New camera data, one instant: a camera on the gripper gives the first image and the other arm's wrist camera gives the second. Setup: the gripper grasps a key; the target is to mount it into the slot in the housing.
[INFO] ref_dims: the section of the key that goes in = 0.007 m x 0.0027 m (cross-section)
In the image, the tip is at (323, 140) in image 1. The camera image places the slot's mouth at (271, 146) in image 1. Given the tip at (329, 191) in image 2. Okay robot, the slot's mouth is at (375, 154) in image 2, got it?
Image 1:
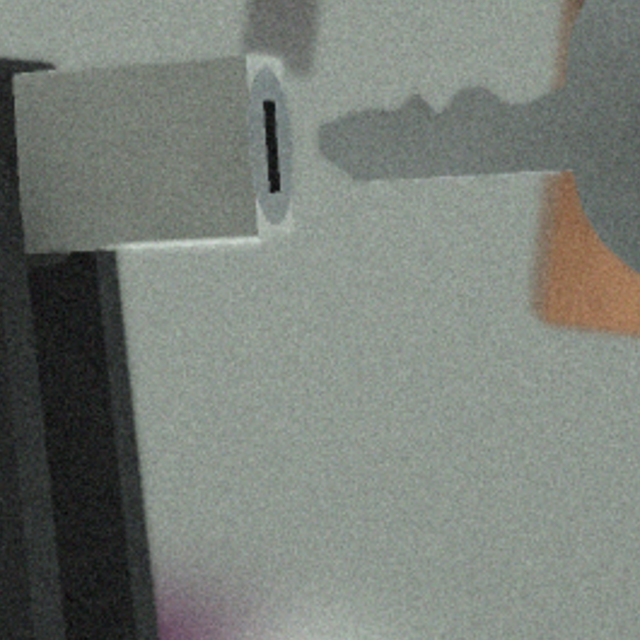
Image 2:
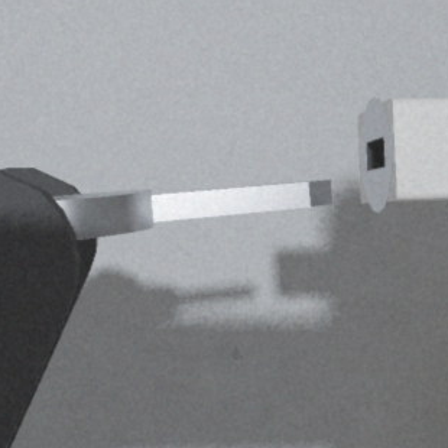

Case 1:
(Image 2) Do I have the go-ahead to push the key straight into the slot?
No. Tilt the key's tail end 3 degrees toward the top of the picture, pivoting on its tip. Roll it 3 degrees counterclockwise, as seen from its tail end. Move the key 4.0 mm toward the top of the picture. Then push it straight in.
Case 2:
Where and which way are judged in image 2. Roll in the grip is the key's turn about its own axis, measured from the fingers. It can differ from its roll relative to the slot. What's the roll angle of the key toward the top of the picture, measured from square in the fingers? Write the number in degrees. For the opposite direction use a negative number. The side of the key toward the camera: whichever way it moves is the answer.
0
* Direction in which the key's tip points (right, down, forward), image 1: [-0.94, 0.08, 0.33]
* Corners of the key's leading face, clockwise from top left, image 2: (326, 179), (330, 179), (332, 203), (328, 203)
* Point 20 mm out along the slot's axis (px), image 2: (196, 158)
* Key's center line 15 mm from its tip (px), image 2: (193, 203)
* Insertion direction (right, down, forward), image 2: [0.98, -0.02, 0.20]
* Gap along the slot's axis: 5.4 mm
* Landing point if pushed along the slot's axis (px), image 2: (376, 189)
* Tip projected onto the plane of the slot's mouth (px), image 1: (257, 144)
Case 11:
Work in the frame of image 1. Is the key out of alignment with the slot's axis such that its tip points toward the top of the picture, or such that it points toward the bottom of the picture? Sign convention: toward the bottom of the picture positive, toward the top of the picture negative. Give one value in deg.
0
